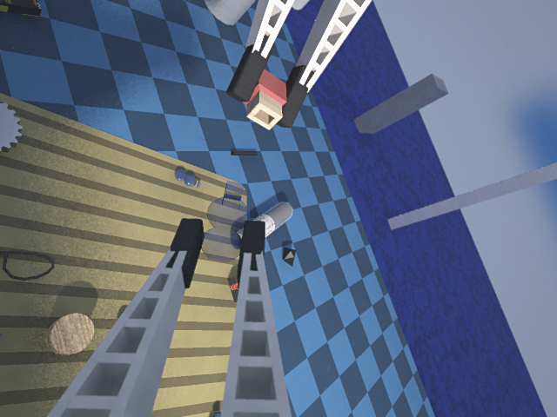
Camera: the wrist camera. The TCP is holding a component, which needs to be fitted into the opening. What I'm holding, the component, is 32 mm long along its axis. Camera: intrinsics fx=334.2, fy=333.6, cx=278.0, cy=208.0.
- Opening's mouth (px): [264, 117]
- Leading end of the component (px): [235, 184]
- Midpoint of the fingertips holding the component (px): [224, 229]
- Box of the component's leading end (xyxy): [227, 180, 244, 188]
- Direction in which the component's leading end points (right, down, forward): [0.14, -0.88, 0.45]
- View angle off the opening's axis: 40 degrees
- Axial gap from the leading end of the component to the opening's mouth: 24.1 mm
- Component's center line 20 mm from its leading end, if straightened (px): [232, 226]
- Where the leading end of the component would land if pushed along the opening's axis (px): [238, 142]

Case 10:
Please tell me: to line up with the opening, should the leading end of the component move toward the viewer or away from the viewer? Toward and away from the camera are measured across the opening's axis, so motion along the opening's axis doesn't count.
Toward

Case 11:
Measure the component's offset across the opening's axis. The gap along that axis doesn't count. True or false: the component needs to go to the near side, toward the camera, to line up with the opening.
True

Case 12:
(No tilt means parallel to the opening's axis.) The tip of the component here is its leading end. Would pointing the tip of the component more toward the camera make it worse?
Yes

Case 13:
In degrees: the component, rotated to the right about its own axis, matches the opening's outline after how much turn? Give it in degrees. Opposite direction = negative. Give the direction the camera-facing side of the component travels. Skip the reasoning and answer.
+29

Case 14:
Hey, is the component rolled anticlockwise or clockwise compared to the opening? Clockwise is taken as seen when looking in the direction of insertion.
Anticlockwise

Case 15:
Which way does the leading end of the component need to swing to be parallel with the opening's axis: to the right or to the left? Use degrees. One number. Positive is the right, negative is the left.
-8

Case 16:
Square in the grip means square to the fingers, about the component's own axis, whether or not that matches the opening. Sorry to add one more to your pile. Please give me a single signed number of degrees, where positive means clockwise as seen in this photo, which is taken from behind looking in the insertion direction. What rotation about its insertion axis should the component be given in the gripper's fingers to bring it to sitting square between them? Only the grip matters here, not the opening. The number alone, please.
-7

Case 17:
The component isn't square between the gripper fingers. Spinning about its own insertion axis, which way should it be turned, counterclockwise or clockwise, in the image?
counterclockwise
